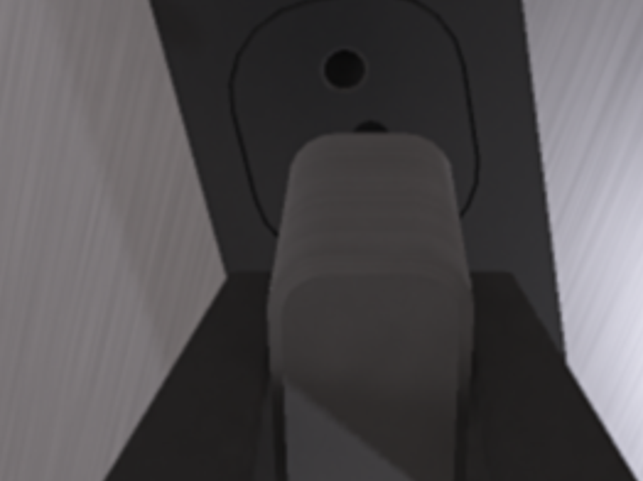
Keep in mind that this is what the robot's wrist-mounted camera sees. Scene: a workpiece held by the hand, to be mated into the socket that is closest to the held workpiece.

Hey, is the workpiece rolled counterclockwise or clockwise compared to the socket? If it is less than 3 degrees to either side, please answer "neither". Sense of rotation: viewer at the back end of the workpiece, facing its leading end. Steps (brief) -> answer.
Across its leading end, its midline runs from x=352, y=211 to x=388, y=211
Matched to the socket, that would run from x=353, y=214 to x=388, y=208
So it's rolled about 10° clockwise
So: Clockwise
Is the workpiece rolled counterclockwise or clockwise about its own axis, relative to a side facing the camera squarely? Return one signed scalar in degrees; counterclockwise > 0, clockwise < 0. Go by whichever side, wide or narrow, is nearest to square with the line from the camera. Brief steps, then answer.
Across its leading end, its midline runs from x=352, y=211 to x=388, y=211
Square to the camera, that would run from x=352, y=211 to x=388, y=211
So it's rolled about 0°
So: 0
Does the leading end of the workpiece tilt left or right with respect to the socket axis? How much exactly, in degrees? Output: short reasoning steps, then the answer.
Leading end at x=370, y=211
30 mm back along its center line: x=370, y=371
If it were straight, that would be at x=397, y=369
The difference has a component of 26.9 px left
At about 11.33 px/mm, that's 26.9 / 11.33 = 2.4 mm
Its back end leans asin(2.4 / 30) = 5° that way, so its leading end points right
So: Right, 5 degrees
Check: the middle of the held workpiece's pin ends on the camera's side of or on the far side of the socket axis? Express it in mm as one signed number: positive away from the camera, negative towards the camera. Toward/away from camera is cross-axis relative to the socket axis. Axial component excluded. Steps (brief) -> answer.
Leading end at x=370, y=211, socket at x=357, y=134
Gap along the axis ≈ 22.2 mm
Pushed straight in, it lands at x=357, y=135
Its miss has a component of 1.4 px away from the camera
Scale that way ≈ 6.68 px/mm
Offset = 1.4 / 6.68 = 0.2 mm
So: 0.2
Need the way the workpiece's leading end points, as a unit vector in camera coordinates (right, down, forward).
[0.00, -0.39, 0.92]
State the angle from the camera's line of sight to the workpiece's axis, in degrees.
28 degrees
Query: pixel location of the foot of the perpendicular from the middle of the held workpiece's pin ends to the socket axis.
x=370, y=209
